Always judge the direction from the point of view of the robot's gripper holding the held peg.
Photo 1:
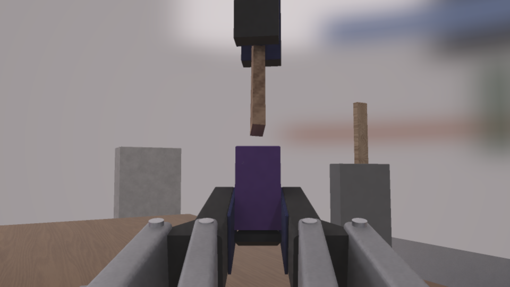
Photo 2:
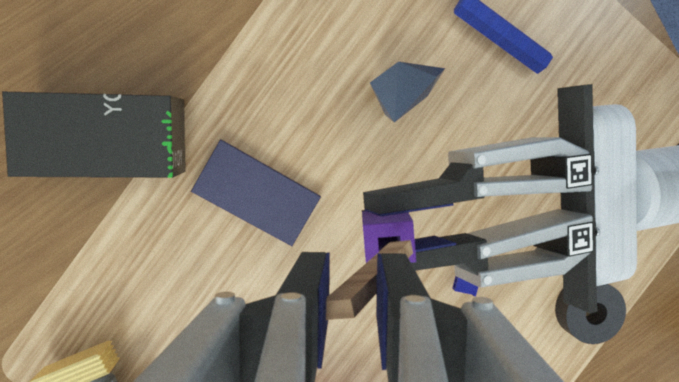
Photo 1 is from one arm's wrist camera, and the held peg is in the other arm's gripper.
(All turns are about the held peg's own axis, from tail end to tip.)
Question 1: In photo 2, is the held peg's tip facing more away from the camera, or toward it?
away
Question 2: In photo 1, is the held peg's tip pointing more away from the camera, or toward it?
toward
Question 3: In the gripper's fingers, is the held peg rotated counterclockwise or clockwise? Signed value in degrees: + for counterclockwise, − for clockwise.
13.2
